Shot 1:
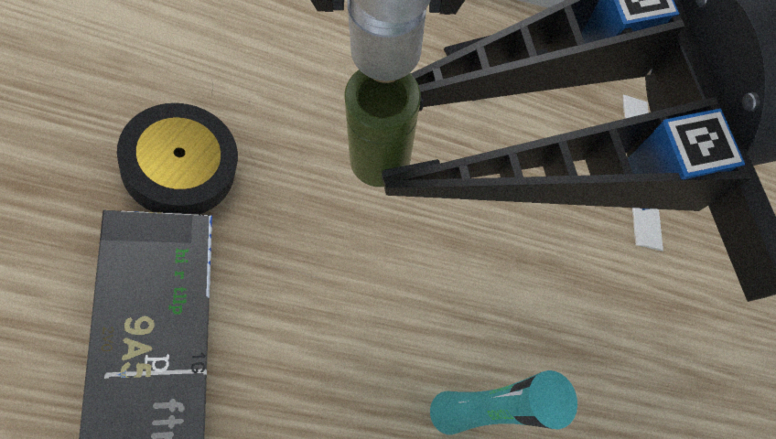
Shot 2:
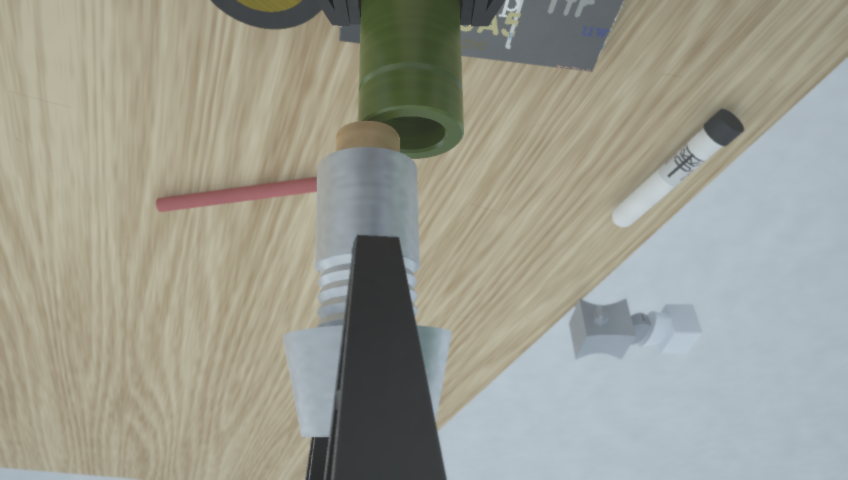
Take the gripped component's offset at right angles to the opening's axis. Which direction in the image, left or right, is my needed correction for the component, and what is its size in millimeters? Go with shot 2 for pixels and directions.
Right, 8 mm
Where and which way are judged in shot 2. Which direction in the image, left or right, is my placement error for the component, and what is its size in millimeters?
Left, 8 mm
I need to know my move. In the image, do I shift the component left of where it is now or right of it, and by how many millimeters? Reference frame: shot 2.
Right of it, 8 mm
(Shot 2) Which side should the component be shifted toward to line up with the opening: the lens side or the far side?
the far side
